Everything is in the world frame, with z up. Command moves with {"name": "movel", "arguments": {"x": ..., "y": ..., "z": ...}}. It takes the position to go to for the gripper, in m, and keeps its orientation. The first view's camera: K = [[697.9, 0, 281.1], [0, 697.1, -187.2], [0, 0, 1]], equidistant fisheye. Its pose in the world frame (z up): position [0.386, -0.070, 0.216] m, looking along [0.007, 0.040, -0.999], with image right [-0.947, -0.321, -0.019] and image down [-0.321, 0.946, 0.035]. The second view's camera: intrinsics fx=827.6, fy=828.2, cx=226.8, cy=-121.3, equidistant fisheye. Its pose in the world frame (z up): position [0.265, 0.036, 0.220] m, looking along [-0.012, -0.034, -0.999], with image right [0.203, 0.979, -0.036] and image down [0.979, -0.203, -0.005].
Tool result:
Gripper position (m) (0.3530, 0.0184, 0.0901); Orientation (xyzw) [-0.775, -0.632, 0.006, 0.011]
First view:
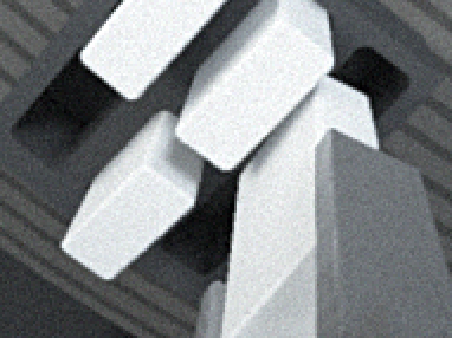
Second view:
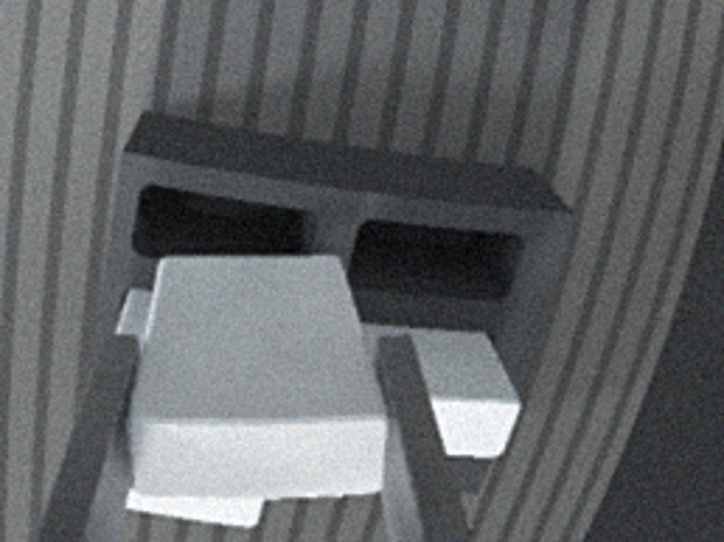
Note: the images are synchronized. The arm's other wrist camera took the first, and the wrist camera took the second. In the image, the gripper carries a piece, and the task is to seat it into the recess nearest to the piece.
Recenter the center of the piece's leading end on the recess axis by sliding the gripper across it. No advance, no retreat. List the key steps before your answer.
Now at (0.3530, 0.0184, 0.0901)
Move by (-0.0092, -0.0046, 0.0000)
x: 0.3530 - 0.0092 = 0.3438
y: 0.0184 - 0.0046 = 0.0138
z: 0.0901 + 0.0000 = 0.0901
Answer: {"name": "movel", "arguments": {"x": 0.3438, "y": 0.0138, "z": 0.0901}}

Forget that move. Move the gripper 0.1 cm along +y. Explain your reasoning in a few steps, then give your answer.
Now at (0.3530, 0.0184, 0.0901)
Move by (0.0000, 0.0010, 0.0000)
x: 0.3530 + 0.0000 = 0.3530
y: 0.0184 + 0.0010 = 0.0194
z: 0.0901 + 0.0000 = 0.0901
Answer: {"name": "movel", "arguments": {"x": 0.3530, "y": 0.0194, "z": 0.0901}}
